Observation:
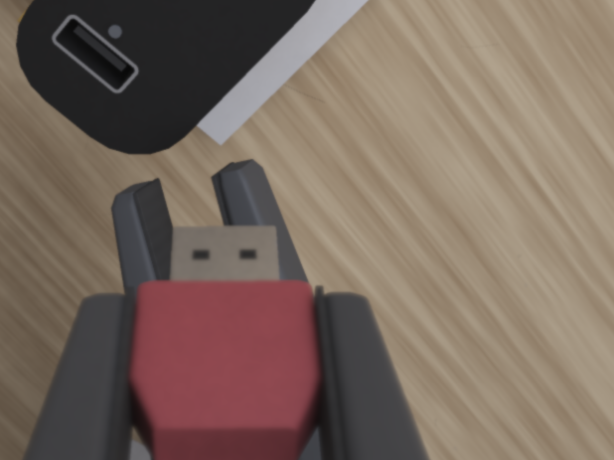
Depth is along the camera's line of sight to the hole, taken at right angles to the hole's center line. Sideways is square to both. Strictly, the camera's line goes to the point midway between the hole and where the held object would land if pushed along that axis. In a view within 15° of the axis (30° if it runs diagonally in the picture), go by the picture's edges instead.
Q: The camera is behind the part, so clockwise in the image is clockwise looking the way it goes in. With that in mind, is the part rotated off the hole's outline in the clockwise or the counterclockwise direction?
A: It's rotated off in the counterclockwise direction.
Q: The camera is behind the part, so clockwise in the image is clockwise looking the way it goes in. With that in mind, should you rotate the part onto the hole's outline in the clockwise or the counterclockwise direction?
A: Rotate it in the clockwise direction.
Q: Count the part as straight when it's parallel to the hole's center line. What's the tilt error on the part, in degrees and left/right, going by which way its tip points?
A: 11° left
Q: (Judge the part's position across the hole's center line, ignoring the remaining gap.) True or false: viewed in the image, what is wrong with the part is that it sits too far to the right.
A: True
